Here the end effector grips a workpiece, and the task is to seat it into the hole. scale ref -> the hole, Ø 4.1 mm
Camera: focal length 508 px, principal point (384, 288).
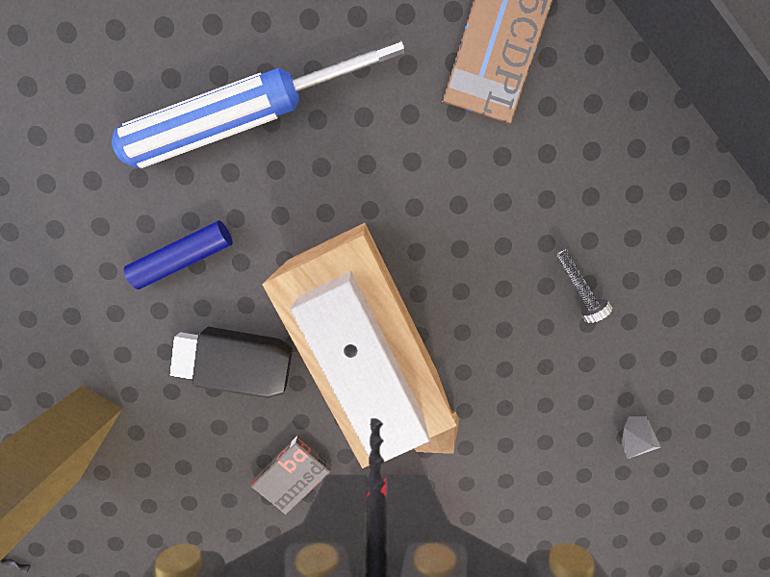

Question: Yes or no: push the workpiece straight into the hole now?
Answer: No. Move the workpiece 7.4 mm left and 8.8 mm to the near side. Then slide it straight in.
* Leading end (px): (376, 421)
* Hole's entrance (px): (350, 350)
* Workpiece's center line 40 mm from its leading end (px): (376, 531)
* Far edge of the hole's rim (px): (350, 357)
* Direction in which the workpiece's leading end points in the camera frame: [-0.01, -0.18, 0.98]
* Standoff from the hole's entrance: 25.6 mm
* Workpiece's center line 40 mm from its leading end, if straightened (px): (380, 535)
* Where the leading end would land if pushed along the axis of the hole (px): (375, 380)
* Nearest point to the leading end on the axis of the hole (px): (346, 386)
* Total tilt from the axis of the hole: 1°
